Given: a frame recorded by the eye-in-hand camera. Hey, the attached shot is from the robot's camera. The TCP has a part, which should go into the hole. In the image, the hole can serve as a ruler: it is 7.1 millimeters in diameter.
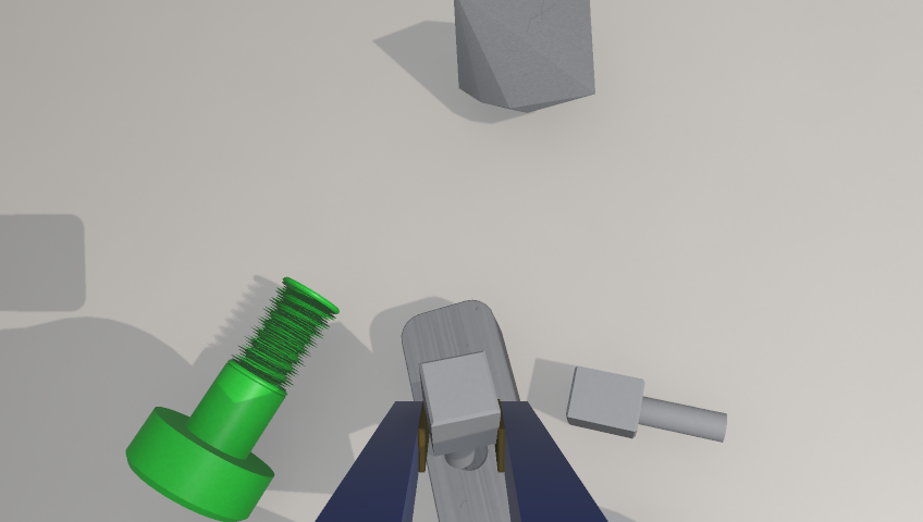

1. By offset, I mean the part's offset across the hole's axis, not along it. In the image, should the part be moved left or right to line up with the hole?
Right
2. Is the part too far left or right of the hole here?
left
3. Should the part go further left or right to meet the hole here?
right
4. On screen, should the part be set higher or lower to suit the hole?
higher
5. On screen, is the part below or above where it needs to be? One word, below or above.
below
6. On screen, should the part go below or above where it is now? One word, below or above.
above
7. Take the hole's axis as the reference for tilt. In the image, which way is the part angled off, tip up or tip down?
Tip down
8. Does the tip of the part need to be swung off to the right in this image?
Yes.
